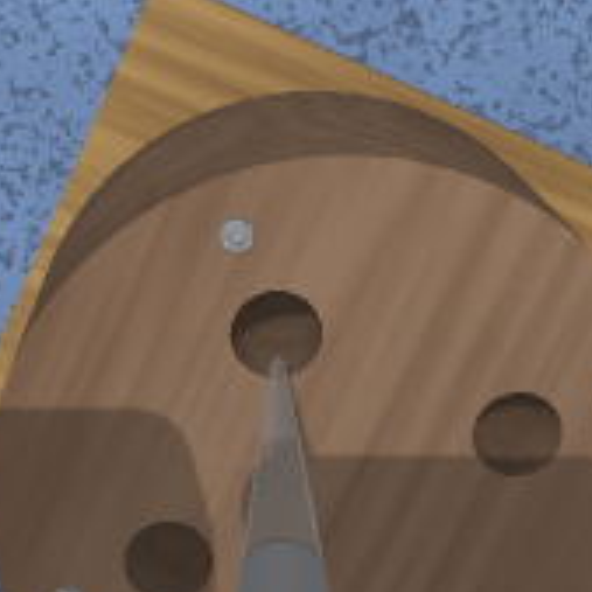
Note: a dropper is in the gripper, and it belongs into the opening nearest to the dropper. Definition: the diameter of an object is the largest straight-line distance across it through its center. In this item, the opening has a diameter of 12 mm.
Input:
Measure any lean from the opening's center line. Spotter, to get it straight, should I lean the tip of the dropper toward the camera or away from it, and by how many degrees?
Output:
Away from the camera, 11°
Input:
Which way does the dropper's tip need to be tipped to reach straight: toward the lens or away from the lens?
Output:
Away from the lens, by 11°.
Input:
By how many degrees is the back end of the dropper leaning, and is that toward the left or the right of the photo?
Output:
4°, toward the left.
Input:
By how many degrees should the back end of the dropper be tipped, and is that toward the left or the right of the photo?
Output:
4°, toward the right.
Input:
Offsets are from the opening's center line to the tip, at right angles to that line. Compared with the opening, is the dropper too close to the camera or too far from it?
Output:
Too far
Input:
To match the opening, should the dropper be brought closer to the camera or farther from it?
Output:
Closer
